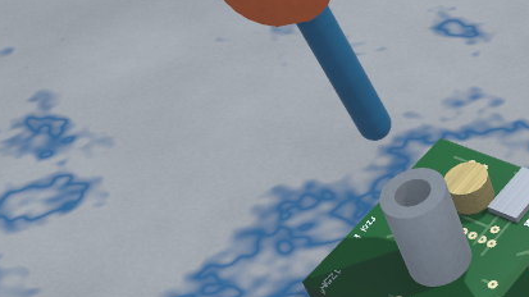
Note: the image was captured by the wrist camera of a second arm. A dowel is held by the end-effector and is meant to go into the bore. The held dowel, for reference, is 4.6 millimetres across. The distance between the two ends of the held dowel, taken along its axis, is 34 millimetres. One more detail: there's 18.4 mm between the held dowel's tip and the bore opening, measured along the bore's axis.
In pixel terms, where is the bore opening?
(412, 192)
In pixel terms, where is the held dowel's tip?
(381, 135)
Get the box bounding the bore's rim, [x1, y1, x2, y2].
[394, 179, 430, 206]
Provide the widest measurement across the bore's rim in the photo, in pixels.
38 px
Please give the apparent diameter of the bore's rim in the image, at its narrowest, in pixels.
25 px
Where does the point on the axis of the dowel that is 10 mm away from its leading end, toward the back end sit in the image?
(350, 81)
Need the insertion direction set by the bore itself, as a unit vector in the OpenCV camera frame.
[0.23, 0.73, 0.64]
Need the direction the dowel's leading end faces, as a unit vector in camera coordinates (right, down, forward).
[0.33, 0.71, 0.62]
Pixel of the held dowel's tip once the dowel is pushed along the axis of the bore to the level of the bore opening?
(418, 226)
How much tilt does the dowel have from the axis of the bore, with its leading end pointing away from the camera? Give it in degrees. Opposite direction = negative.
-2
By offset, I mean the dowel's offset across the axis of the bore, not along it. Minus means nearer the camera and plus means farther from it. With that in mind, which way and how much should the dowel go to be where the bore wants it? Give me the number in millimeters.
+7.3 mm
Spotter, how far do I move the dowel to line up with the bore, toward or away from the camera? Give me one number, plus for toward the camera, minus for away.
-7.3 mm
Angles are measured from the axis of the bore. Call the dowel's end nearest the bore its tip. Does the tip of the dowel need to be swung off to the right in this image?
No.
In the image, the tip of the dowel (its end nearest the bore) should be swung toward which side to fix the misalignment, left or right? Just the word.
left
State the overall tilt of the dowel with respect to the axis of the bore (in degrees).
6°
